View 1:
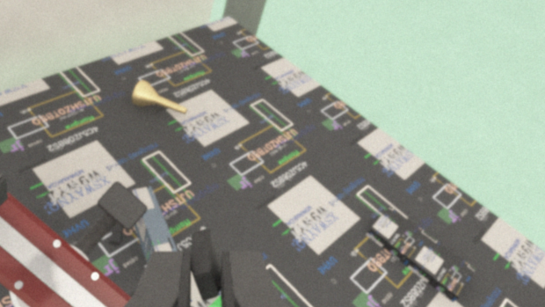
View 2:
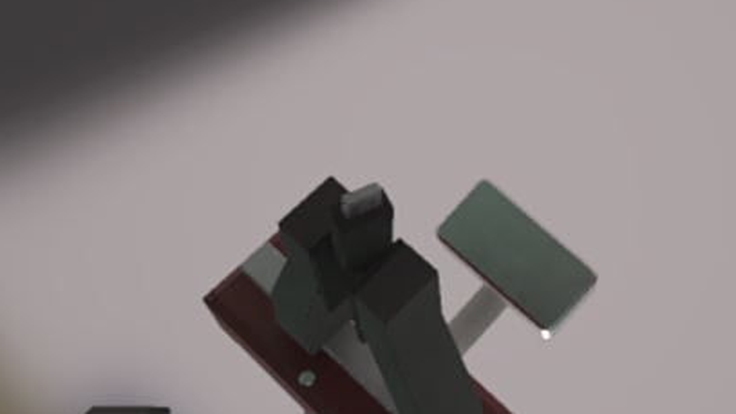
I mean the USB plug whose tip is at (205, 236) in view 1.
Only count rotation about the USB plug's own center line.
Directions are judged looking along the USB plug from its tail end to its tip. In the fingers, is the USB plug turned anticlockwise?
Yes
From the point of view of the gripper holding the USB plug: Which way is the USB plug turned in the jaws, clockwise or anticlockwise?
Anticlockwise
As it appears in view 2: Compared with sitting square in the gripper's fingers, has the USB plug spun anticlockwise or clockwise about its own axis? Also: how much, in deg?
Clockwise, 19°
